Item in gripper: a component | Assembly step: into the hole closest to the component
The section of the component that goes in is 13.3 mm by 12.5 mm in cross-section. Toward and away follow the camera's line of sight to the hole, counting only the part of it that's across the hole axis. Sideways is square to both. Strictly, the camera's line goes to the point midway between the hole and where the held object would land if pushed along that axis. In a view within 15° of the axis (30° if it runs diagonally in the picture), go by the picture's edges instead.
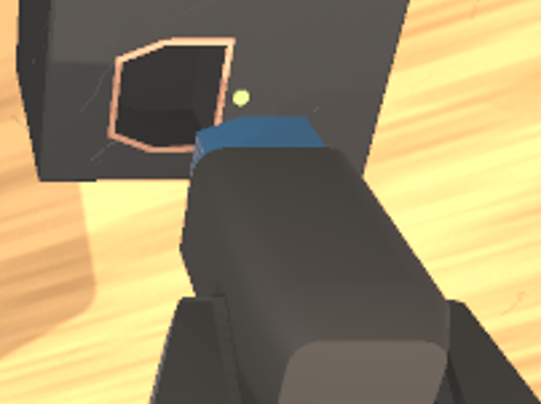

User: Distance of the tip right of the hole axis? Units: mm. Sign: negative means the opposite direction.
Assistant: 4.3
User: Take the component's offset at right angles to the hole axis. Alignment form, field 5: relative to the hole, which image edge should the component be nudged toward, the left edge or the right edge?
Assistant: Left edge
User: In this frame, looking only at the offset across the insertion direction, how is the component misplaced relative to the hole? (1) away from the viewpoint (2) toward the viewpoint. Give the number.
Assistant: 1
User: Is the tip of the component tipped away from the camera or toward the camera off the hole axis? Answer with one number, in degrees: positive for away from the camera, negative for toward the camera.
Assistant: 3
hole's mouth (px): (168, 97)
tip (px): (242, 167)
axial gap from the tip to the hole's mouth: 11.4 mm
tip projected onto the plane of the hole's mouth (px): (221, 127)
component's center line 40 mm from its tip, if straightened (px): (341, 363)
